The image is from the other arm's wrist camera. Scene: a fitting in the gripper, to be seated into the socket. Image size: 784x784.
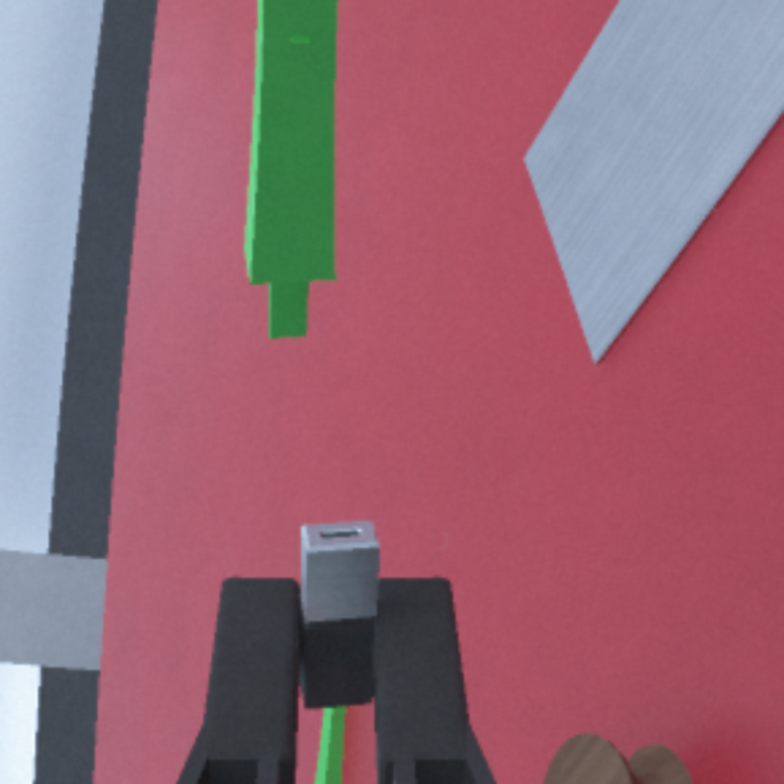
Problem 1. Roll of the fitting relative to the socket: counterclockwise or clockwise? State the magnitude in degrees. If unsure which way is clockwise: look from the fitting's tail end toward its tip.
Unclear from this view: probably between 21° clockwise and 7° counterclockwise. I'd look again from closer, or from another side.
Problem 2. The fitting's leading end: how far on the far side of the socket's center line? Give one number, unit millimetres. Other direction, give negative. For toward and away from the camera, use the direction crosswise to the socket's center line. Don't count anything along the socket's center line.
+5.7
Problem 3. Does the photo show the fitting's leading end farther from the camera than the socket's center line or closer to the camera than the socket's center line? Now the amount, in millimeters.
5.7 mm farther
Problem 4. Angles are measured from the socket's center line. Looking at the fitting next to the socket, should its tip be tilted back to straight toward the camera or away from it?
Its tip should be tilted back toward the camera.
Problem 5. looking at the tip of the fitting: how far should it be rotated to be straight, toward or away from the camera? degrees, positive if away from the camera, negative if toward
-11°
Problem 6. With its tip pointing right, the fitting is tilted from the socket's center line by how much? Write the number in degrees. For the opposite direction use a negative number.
-1
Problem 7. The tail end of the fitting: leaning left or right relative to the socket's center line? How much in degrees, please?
1° right
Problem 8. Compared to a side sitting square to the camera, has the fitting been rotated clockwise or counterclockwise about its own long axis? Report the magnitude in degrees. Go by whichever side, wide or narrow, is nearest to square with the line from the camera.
Can't tell exactly from this view: probably between 7° clockwise and 21° counterclockwise. A closer look or another angle would help.
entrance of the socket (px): (340, 533)
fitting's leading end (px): (287, 336)
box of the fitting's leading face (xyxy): [268, 332, 306, 339]
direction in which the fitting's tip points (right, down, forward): [-0.04, 0.77, 0.64]
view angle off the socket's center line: 52°
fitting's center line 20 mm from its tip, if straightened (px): (288, 143)
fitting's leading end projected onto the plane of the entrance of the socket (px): (287, 498)
